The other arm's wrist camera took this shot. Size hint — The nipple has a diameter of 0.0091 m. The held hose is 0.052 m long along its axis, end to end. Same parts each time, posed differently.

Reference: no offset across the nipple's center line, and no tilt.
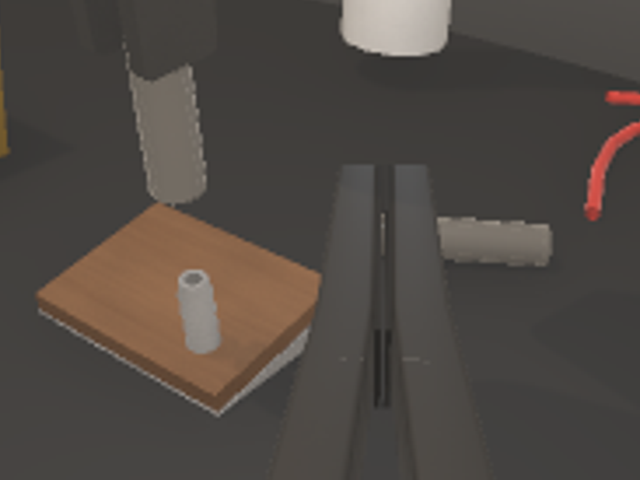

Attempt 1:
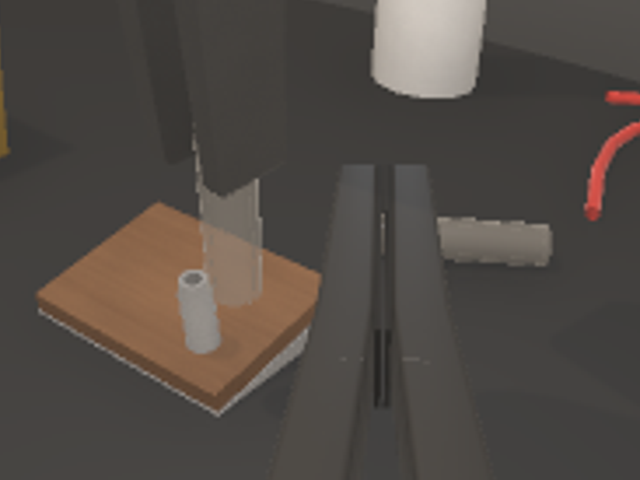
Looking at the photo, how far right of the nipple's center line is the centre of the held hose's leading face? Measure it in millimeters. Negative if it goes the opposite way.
9

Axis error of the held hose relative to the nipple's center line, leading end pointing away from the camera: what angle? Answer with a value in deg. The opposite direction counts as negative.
-2

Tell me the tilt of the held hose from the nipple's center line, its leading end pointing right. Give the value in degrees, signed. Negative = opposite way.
-3
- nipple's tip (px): [193, 278]
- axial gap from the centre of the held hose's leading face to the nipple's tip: 4 mm

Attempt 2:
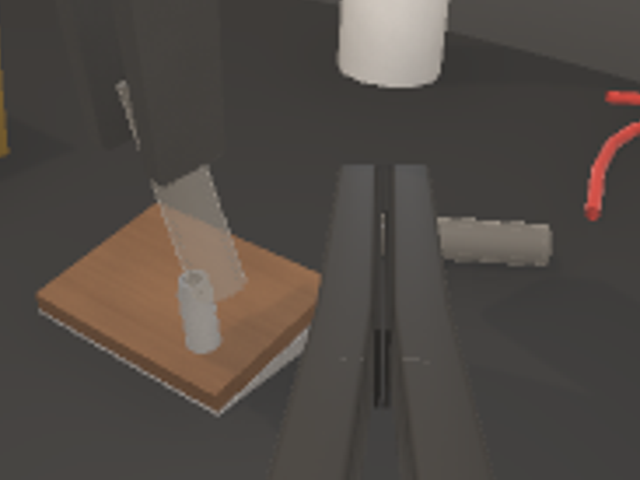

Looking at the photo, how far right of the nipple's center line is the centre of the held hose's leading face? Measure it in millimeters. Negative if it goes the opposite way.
6

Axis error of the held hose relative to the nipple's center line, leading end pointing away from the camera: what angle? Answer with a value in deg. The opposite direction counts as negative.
-17

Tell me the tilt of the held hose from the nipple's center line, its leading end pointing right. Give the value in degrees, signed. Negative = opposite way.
10
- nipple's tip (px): [193, 278]
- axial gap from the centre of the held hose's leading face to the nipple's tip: 3 mm

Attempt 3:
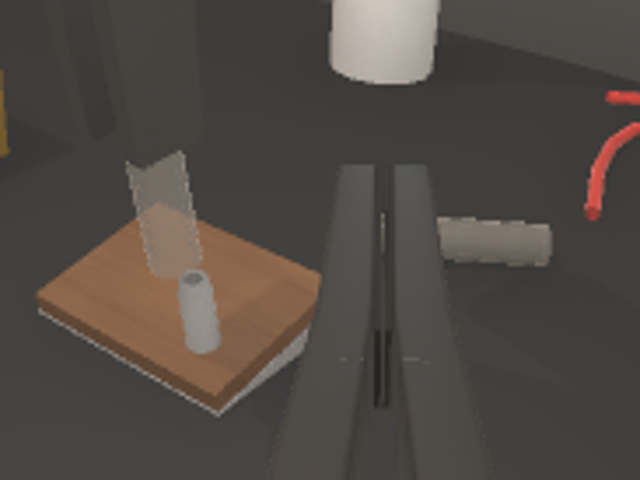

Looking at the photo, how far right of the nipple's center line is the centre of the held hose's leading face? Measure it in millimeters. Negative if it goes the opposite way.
-3

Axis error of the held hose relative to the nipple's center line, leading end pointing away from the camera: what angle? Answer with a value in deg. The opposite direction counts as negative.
-5

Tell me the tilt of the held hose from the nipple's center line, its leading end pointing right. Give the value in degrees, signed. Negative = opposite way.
2
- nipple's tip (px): [193, 278]
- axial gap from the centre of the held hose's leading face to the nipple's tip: 3 mm

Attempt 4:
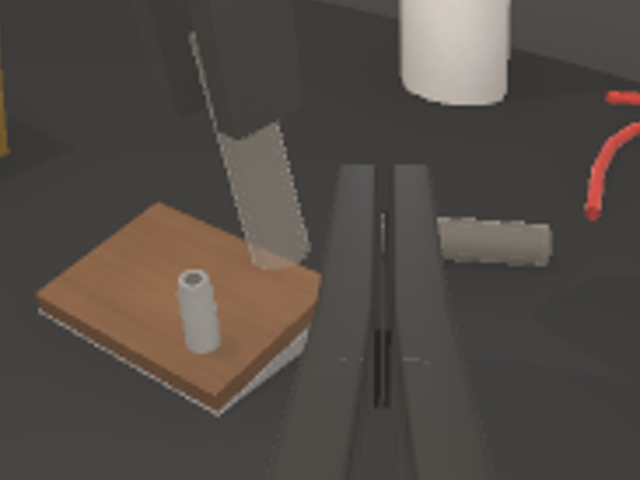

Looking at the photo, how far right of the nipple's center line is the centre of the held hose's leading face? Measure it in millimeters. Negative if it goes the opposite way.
21

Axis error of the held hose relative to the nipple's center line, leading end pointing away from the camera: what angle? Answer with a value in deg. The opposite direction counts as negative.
-11

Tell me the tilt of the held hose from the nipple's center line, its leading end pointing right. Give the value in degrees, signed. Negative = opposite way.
8
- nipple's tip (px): [193, 278]
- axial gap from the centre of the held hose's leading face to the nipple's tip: 15 mm

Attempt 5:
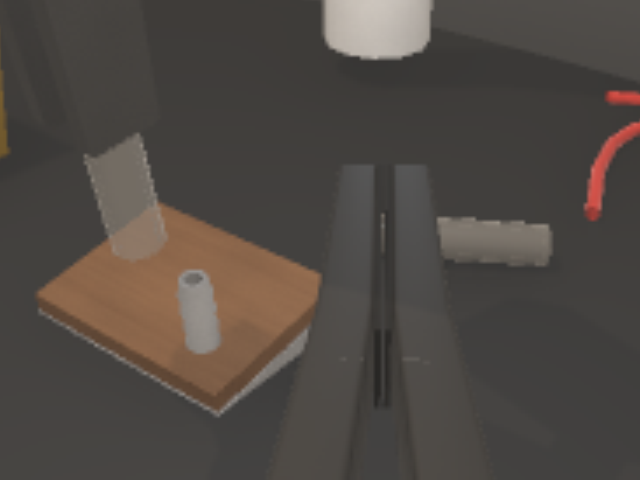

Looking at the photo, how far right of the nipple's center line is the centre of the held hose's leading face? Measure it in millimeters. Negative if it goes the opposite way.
-11

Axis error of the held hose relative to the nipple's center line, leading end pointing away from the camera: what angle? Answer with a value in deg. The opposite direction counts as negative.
2

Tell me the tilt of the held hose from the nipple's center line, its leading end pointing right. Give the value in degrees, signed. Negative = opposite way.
4
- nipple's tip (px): [193, 278]
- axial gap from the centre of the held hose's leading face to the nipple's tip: 12 mm

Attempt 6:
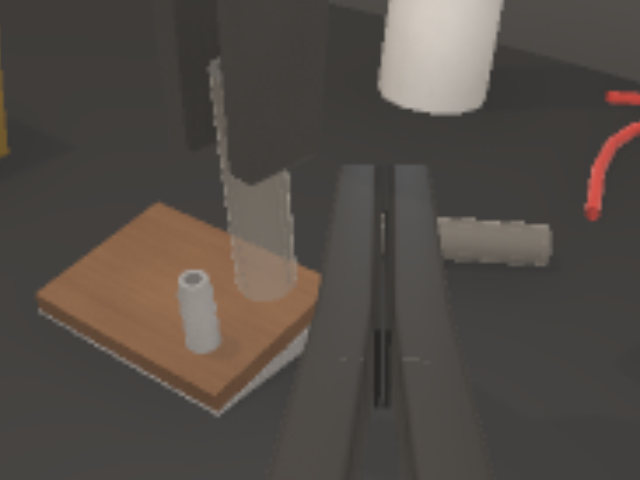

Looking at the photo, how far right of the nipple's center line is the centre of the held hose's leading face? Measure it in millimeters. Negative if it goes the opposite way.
16

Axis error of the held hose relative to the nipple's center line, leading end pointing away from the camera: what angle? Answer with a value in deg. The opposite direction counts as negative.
0

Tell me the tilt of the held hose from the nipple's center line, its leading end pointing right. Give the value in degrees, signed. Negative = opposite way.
0
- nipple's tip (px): [193, 278]
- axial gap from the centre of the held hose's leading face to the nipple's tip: 14 mm
